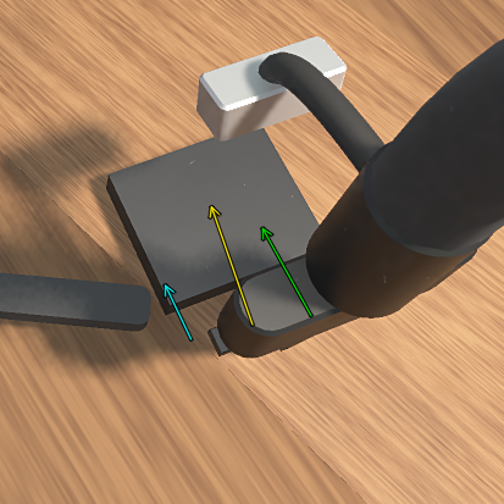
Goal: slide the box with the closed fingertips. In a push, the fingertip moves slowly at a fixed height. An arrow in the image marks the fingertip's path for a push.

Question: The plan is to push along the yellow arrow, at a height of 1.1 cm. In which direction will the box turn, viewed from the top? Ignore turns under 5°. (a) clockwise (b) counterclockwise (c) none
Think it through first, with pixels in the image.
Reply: The push goes from [252, 324] to [211, 206].
In the image, it goes mostly up.
The center of mass is at [213, 215].
The push's line passes through the center of mass.
Pushing up, through the center of mass, slides it with almost no turn.
Answer: c
